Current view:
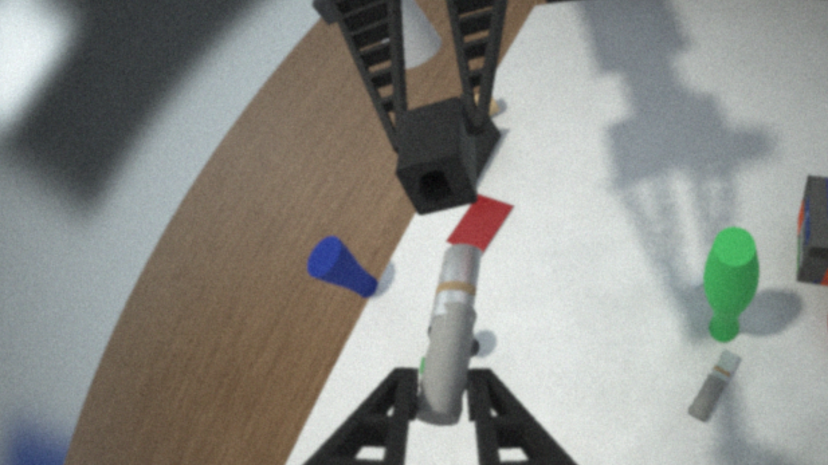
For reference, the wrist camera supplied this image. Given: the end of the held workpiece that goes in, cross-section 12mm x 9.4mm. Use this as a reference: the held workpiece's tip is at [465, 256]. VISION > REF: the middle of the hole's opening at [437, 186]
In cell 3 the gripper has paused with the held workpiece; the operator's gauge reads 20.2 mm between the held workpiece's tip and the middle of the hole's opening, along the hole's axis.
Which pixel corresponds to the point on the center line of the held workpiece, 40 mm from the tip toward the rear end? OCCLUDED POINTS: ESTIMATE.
[440, 398]
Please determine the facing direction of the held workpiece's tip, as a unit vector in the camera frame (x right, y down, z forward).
[0.16, -0.79, 0.59]
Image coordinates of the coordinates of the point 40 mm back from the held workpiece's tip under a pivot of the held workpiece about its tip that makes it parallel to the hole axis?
[466, 397]
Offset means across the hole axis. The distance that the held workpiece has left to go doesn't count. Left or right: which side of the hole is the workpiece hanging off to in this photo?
right
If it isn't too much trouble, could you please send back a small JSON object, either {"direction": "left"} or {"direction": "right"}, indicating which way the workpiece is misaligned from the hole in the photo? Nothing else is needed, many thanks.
{"direction": "right"}
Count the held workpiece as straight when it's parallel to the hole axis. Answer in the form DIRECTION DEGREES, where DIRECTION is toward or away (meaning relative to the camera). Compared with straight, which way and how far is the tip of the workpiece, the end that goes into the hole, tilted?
toward 3
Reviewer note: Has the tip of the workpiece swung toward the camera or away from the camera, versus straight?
The tip has swung 3° toward the camera.
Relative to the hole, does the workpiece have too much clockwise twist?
Yes.
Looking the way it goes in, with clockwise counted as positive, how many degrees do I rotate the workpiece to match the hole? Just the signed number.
-32
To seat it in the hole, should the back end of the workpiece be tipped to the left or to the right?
right
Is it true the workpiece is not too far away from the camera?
No
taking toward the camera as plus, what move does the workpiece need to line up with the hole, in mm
+7.3 mm
